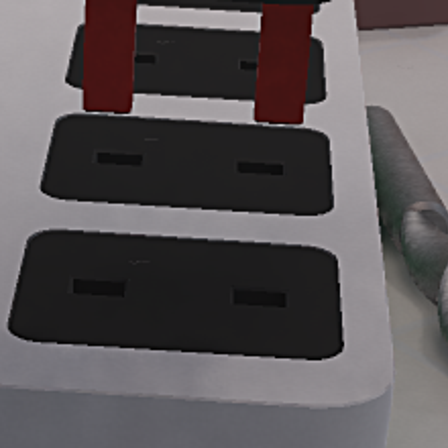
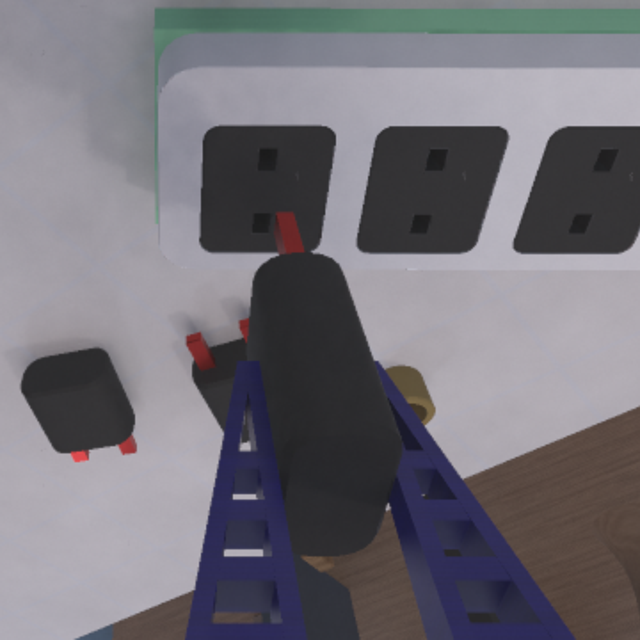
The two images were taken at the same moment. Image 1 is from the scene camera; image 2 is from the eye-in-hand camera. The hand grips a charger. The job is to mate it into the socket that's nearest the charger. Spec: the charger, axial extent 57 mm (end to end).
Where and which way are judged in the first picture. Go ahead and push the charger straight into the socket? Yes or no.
Yes. It's lined up and straight, so guide it straight in.
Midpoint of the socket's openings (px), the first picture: x=179, y=291
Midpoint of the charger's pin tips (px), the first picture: x=192, y=114
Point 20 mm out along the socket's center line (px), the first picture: x=187, y=151
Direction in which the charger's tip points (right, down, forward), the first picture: [-0.06, 0.82, 0.57]
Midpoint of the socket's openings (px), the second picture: x=264, y=193
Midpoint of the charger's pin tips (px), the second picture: x=279, y=257
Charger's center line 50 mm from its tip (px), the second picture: x=325, y=458
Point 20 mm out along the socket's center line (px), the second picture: x=275, y=242
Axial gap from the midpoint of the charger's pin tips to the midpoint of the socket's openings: 25.0 mm
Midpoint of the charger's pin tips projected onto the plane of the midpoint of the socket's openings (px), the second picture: x=265, y=194
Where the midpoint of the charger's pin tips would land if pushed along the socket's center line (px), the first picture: x=182, y=290
